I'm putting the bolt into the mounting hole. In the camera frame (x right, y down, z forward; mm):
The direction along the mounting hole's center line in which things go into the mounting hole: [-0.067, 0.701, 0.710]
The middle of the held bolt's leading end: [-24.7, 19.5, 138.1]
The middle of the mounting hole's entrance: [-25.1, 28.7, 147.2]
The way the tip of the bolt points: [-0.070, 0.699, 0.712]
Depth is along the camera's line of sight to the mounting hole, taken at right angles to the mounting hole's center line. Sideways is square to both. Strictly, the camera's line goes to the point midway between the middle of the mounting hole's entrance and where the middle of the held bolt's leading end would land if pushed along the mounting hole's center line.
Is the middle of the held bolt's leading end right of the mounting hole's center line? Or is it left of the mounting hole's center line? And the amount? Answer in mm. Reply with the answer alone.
Left, 0.5 mm
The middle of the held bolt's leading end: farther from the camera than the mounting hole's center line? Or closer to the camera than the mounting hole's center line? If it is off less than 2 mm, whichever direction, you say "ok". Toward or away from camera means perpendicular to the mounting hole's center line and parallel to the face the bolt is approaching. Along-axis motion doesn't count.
ok
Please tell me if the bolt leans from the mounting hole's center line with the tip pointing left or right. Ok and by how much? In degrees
Left, 0.2°
